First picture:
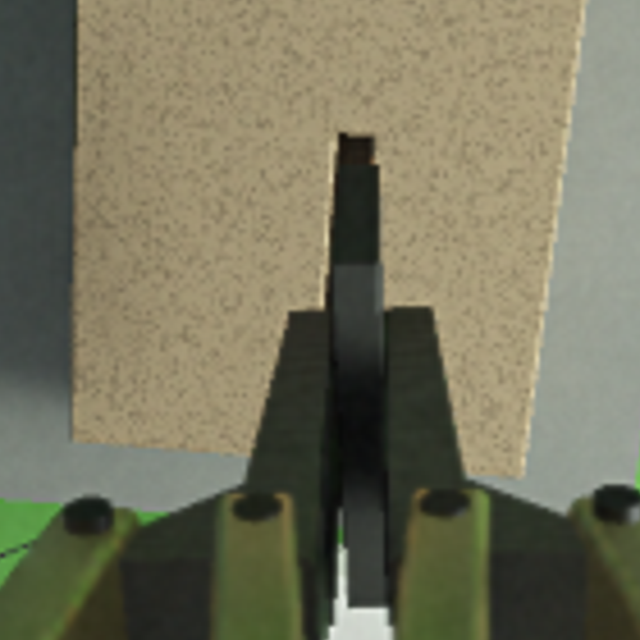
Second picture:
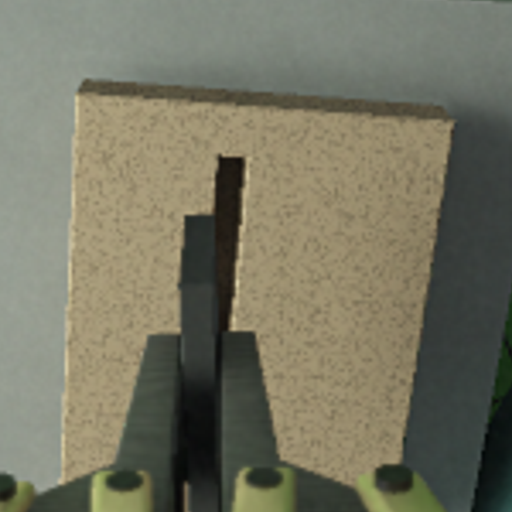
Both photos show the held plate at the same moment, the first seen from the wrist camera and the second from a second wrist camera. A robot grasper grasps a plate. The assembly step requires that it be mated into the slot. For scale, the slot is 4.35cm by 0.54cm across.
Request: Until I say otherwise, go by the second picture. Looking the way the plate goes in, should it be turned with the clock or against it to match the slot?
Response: With it
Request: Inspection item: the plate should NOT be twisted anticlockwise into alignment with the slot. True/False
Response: True
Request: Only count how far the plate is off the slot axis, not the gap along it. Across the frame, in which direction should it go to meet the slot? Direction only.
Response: right
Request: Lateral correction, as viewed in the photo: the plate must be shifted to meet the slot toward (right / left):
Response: Right
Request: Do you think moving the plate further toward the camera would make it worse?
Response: No
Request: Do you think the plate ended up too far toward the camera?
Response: No
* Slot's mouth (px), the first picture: [343, 276]
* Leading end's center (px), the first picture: [365, 320]
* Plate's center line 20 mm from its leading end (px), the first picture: [363, 383]
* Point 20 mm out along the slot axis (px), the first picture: [339, 330]
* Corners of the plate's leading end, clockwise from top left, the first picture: [339, 165], [379, 163], [389, 465], [352, 466]
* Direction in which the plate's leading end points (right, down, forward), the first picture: [0.04, -0.38, 0.92]
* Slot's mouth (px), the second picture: [223, 267]
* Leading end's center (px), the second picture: [204, 331]
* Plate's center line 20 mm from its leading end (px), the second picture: [202, 377]
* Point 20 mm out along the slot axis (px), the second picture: [225, 301]
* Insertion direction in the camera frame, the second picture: [0.03, -0.37, 0.93]
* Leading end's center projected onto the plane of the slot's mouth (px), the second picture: [204, 284]
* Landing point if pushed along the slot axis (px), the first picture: [368, 253]
